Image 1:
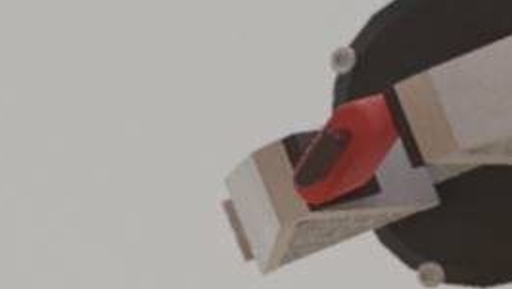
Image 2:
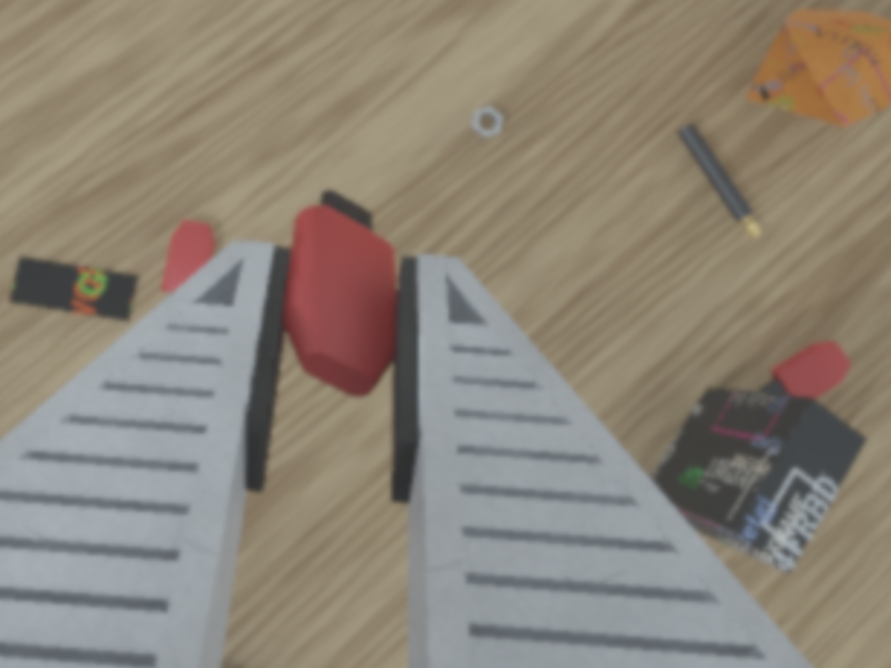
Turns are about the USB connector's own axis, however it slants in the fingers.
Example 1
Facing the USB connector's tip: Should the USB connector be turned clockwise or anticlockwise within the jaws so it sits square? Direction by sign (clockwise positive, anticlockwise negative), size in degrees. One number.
31
